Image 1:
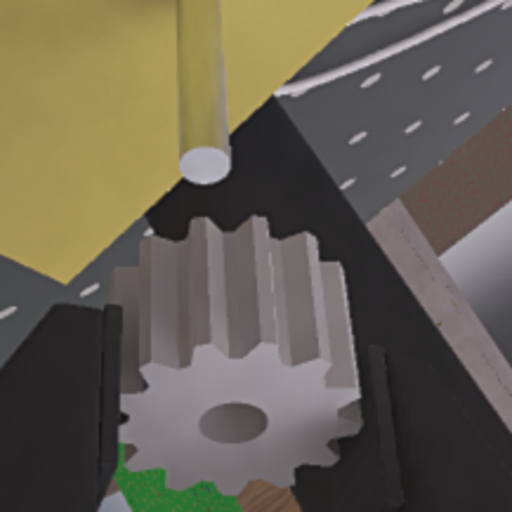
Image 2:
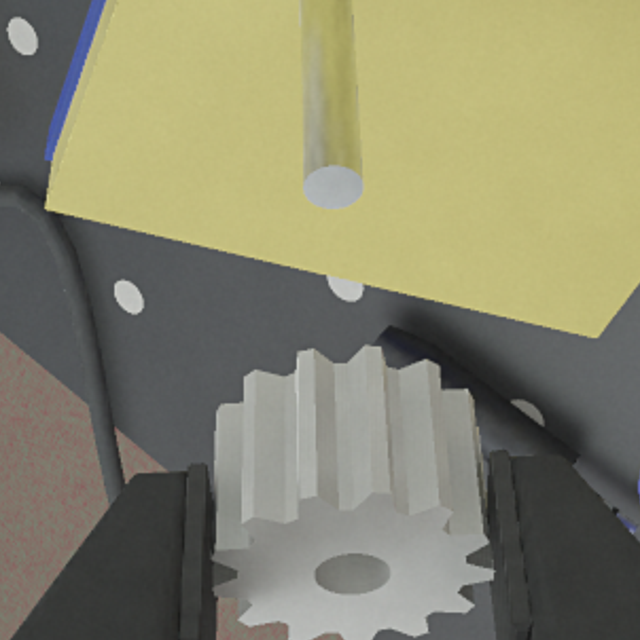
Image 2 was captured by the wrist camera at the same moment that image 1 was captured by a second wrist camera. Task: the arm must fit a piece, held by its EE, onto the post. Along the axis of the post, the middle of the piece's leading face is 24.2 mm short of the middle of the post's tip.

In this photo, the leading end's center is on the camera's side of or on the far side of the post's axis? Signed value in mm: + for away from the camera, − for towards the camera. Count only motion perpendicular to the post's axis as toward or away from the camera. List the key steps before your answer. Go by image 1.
Image 1: leading end at (226, 297), post at (204, 165)
Image 2: leading end at (346, 430), post at (333, 187)
Let g be the gap along the axis, d the offset away from image 1's camera, and s the offset to the right in image 1
s ≈ 1.6 mm
In image 1 it looks 12.8 mm out along the axis: 0.7 g + 0.71 d - 0.01 s = 12.8
In image 2 it looks 21.3 mm out along the axis: 0.7 g - 0.68 d + 0.23 s = 21.3
Solving: g = 24.2 mm, d = -5.8 mm
Answer: -5.8
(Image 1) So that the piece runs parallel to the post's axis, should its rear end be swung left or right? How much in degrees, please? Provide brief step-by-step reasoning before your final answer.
Leading end at (226, 297)
10 mm back along its center line: (231, 382)
If it were straight, that would be at (231, 382)
The difference has a component of 0.0 px right
At about 10.98 px/mm, that's 0.0 / 10.98 = 0.0 mm
Its rear end leans asin(0.0 / 10) = 0° that way
Answer: 0 degrees
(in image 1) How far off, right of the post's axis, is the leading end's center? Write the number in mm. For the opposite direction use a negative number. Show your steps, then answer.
Leading end at (226, 297), post at (204, 165)
Gap along the axis ≈ 24.2 mm
Pushed straight on, it lands at (217, 126)
Its miss has a component of 14.6 px right
Scale that way ≈ 8.99 px/mm
Offset = 14.6 / 8.99 = 1.6 mm
Answer: 1.6
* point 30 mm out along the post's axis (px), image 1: (214, 384)
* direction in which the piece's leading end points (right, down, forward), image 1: [-0.05, -0.66, 0.75]
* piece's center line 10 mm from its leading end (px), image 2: (350, 527)
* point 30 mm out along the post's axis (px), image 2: (343, 441)
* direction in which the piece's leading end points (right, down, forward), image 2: [-0.04, -0.70, 0.71]
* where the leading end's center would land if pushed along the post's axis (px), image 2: (338, 232)
